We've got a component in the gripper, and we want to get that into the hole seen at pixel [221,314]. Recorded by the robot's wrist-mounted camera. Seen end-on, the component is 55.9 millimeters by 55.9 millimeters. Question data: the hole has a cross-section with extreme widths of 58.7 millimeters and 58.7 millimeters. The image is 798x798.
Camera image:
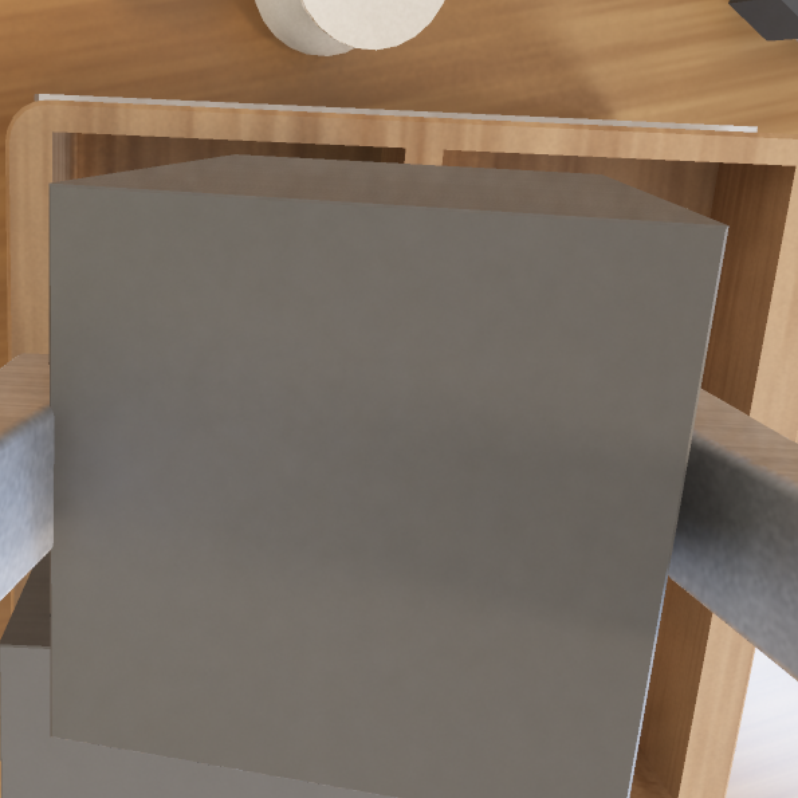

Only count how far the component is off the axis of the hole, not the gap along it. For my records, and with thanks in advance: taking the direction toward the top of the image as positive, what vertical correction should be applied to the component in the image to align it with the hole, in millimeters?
+1.9 mm
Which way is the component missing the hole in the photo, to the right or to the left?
It's missing it to the right.
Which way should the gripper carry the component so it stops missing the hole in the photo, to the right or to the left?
It should carry it to the left.
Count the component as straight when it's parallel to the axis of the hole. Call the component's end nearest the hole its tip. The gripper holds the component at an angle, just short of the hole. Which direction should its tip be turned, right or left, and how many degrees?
Left, 12 degrees
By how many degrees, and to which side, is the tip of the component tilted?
12° to the right
